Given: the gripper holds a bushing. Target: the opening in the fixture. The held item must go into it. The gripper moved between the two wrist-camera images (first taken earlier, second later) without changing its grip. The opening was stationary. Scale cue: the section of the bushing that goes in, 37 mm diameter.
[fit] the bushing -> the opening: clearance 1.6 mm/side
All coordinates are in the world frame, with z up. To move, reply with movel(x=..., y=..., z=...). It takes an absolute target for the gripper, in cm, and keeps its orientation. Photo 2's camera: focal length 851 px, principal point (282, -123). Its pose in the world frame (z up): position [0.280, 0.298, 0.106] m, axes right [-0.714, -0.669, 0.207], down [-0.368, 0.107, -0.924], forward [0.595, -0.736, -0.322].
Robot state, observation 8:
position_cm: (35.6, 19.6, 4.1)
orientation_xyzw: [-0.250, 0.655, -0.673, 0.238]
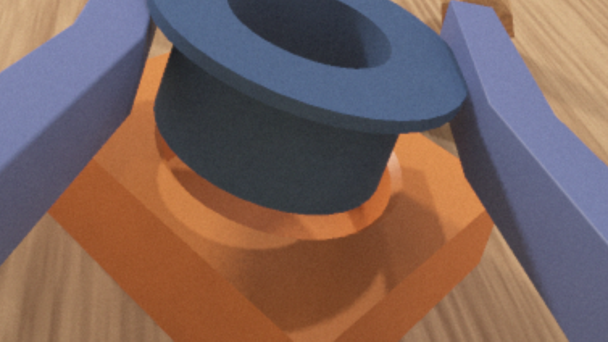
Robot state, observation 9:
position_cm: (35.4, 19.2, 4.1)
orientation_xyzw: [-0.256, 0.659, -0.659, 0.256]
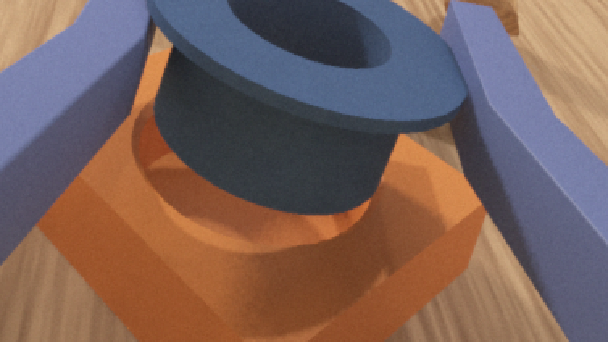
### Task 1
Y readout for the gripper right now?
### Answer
19.2 cm
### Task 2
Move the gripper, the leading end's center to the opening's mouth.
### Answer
movel(x=36.0, y=18.6, z=3.1)
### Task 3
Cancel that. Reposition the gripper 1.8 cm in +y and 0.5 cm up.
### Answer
movel(x=35.4, y=21.0, z=4.6)
